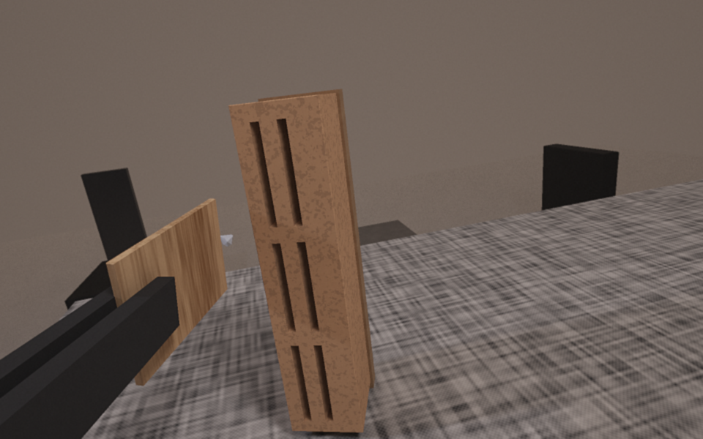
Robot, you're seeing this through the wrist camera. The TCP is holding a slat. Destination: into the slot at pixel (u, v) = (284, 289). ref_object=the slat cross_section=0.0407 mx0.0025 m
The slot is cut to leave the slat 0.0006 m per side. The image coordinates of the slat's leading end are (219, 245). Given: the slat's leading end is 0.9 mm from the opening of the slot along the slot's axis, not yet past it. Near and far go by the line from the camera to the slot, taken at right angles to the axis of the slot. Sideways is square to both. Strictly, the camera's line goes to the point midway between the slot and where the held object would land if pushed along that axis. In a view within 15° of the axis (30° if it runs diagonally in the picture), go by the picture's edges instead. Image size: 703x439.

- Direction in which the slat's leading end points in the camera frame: [0.15, -0.34, 0.93]
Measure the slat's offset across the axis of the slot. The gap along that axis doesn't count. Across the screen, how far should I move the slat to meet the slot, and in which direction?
33 mm to the right
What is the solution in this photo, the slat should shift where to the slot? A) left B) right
B
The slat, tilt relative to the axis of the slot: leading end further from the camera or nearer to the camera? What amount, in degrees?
Nearer, 2°
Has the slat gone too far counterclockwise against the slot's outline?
No
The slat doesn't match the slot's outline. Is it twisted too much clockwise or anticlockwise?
clockwise
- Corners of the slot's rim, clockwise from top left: (271, 243), (280, 243), (296, 332), (288, 332)
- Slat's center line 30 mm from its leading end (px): (179, 280)
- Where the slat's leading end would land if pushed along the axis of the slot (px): (220, 244)
